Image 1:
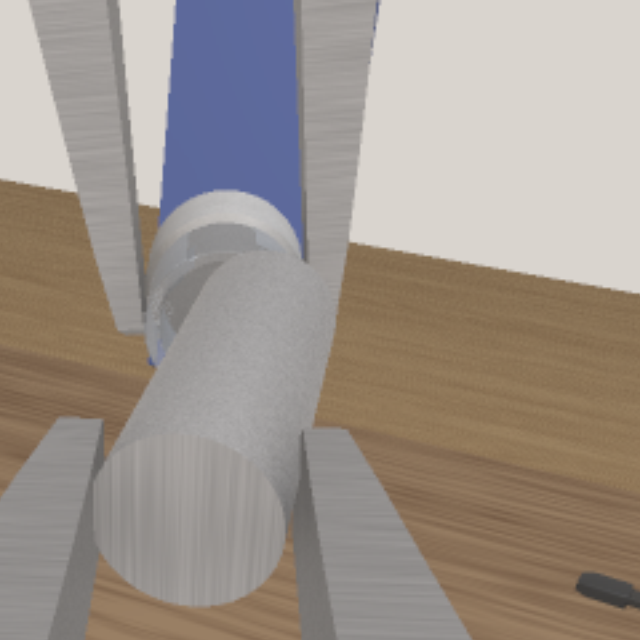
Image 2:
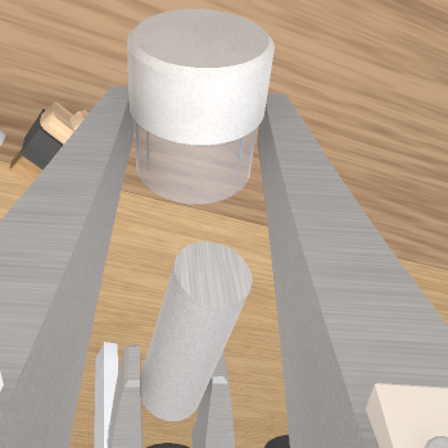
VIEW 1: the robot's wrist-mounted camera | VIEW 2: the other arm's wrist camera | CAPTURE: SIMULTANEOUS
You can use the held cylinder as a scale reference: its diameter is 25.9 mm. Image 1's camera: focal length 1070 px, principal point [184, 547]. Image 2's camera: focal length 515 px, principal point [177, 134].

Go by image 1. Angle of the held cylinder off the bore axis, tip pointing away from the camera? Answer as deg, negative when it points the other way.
1
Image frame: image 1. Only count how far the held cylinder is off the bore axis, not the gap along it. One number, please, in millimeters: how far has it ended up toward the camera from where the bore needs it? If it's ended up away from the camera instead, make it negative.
+14.7 mm
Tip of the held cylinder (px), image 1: [265, 319]
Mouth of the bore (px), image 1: [225, 331]
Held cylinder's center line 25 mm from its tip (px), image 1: [244, 372]
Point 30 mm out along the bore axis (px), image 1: [224, 389]
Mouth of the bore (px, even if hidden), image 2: [193, 165]
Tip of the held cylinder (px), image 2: [213, 271]
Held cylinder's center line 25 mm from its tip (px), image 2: [196, 317]
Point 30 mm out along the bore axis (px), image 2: [189, 232]
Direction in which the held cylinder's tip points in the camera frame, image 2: [0.20, -0.80, -0.57]
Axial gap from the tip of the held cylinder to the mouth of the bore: 32.2 mm
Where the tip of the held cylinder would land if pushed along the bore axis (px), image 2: [221, 199]
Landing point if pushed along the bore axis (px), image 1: [261, 263]
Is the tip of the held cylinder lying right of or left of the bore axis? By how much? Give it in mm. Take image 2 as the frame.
9.2 mm right
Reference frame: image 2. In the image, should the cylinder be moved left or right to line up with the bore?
Left
